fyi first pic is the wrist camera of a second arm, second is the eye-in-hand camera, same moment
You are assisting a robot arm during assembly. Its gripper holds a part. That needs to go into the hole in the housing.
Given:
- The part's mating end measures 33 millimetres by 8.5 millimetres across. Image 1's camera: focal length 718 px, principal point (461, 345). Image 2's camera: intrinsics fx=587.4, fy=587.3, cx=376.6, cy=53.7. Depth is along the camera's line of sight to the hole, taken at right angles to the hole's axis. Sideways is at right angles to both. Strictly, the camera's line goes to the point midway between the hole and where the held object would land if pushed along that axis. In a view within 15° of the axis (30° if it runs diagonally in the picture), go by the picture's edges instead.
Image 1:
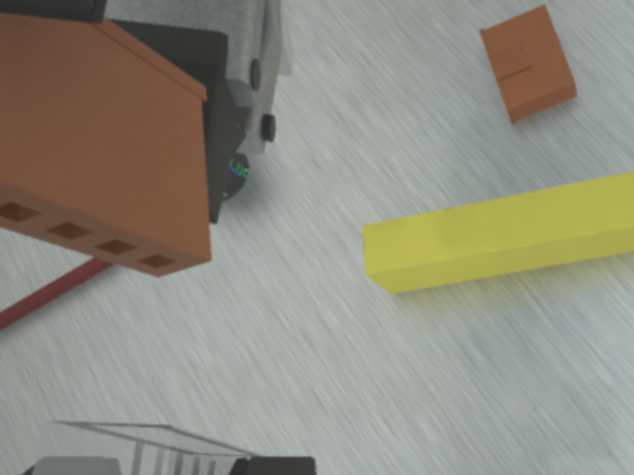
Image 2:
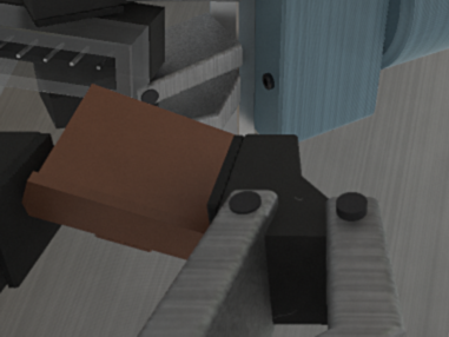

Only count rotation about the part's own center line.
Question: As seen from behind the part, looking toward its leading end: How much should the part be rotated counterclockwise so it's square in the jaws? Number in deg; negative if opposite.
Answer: +27

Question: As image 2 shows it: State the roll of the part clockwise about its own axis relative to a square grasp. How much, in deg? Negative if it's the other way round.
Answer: +27
